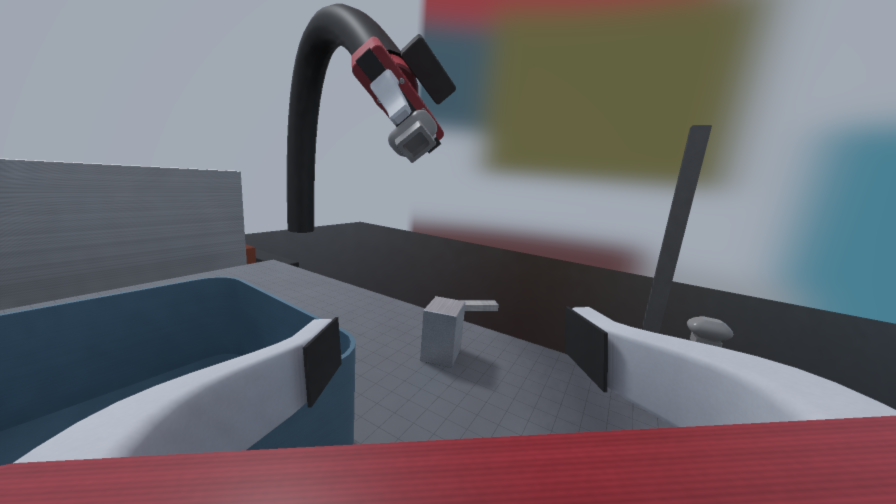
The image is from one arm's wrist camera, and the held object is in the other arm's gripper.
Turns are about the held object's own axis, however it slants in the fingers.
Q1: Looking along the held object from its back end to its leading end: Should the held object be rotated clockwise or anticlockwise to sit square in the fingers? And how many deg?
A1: Anticlockwise, 1°
